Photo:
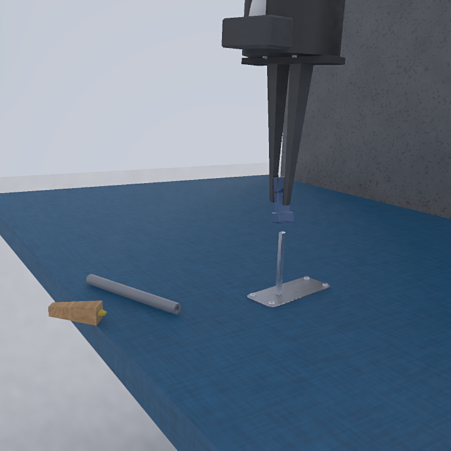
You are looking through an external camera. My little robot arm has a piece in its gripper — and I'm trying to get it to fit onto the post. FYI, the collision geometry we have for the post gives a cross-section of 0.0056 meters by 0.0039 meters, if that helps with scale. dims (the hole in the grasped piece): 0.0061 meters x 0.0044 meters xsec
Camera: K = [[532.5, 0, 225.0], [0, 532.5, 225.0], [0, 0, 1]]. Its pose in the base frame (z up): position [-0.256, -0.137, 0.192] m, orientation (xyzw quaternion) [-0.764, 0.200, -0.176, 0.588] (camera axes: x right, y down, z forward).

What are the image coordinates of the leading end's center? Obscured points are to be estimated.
[282, 222]
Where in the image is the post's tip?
[282, 231]
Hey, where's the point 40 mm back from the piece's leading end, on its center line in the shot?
[280, 178]
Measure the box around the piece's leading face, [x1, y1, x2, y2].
[271, 220, 294, 223]
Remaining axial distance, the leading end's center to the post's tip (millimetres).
9 mm
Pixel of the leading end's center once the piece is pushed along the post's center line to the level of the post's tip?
[282, 231]
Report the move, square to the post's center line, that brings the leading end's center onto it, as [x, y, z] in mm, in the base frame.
[-0.1, 0.0, 0.0]
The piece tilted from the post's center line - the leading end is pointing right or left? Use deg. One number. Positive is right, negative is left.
6
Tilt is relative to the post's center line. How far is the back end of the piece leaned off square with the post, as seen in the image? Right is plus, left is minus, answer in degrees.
-6°
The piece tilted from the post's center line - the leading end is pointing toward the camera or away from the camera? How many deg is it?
toward, 6°
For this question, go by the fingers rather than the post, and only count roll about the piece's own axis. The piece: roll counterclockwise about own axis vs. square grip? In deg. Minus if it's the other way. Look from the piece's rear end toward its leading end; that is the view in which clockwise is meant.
-17
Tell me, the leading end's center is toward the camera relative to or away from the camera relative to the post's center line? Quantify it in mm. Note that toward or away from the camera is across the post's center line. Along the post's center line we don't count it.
Hard to tell from this view: probably between 6 mm toward and 9 mm away. A closer look or another angle would help.
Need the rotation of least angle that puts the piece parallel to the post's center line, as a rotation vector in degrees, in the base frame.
[9, 2, 0]
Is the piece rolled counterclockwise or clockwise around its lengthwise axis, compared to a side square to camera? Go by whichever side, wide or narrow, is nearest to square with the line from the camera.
counterclockwise
